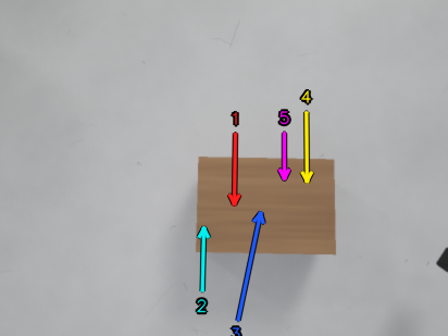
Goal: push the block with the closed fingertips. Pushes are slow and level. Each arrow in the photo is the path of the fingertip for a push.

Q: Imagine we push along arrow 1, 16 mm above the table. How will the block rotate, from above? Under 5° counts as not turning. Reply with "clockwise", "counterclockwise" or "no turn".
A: counterclockwise
